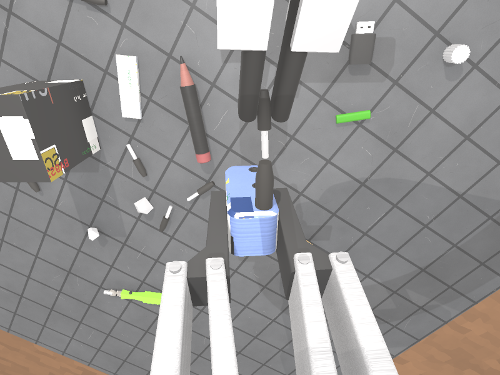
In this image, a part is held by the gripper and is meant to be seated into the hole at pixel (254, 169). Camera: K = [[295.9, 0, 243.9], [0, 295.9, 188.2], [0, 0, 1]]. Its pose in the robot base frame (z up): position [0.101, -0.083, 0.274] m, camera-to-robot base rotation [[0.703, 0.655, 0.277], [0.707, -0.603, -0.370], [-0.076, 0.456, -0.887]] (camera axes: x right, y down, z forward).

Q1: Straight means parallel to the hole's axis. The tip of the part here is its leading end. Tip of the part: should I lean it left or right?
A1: Left.

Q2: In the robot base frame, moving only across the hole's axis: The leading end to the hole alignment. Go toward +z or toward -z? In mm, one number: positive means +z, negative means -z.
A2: 13.9

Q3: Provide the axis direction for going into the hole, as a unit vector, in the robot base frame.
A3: [0.71, -0.70, -0.03]

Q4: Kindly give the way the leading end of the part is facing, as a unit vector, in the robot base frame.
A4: [0.75, -0.66, -0.04]

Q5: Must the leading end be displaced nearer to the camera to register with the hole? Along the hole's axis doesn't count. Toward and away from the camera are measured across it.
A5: Yes

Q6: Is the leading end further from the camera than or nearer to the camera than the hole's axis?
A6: Further

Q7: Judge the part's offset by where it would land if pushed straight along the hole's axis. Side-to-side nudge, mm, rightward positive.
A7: -6.1 mm

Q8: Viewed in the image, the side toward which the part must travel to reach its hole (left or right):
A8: Left
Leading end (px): [265, 157]
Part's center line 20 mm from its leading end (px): [264, 125]
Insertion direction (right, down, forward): [0.00, 0.88, 0.48]
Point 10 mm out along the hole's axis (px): [254, 152]
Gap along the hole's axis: 1.4 mm
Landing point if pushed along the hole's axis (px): [265, 160]
